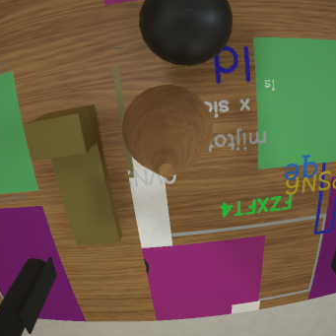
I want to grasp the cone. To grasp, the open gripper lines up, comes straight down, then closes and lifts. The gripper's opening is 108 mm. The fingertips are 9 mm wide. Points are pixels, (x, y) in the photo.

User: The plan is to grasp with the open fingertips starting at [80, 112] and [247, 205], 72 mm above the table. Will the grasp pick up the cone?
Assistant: Yes.
